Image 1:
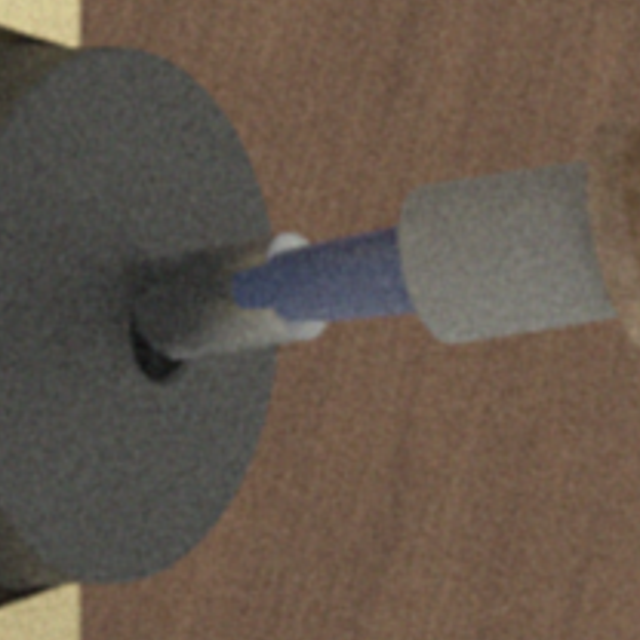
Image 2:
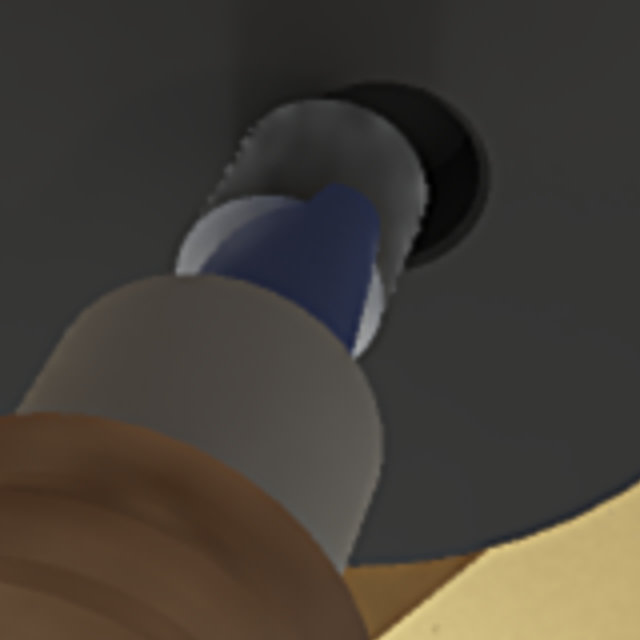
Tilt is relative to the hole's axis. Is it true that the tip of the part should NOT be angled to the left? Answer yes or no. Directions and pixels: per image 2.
no
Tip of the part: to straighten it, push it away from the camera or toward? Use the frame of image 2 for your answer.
Toward
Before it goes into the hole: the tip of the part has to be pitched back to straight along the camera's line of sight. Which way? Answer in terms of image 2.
Toward the lens
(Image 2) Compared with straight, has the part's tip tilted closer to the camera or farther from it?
Farther from the camera.
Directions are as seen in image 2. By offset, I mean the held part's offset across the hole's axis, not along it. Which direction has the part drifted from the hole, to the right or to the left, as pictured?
It has drifted to the left.
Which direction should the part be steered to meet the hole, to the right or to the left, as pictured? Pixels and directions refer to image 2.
It should be steered to the right.
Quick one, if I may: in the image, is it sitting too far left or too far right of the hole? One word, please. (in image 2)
left
